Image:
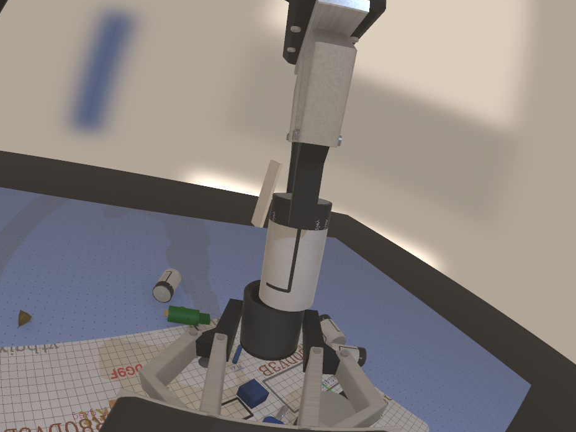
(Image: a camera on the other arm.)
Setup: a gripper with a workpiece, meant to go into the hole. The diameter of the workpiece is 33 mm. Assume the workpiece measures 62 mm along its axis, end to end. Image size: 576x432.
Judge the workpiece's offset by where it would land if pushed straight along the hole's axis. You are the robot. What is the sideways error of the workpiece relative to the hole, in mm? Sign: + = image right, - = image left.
+6.7 mm
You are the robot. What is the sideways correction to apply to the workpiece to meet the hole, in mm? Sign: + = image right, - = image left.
-6.7 mm
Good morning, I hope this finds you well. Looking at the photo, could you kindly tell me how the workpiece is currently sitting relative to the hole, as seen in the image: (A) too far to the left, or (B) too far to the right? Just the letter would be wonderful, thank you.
B
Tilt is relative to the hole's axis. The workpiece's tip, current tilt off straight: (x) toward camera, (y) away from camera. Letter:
x
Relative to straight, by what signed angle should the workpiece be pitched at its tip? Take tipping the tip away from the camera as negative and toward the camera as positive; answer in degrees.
-2°
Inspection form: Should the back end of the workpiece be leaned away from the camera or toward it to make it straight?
The back end should be leaned 2° toward the camera.
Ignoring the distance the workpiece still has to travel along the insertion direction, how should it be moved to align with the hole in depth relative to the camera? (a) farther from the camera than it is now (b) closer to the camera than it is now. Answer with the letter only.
a
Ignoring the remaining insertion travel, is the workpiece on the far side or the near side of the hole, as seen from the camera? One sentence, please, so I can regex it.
It is on the near side.
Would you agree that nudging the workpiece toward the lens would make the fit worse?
Yes
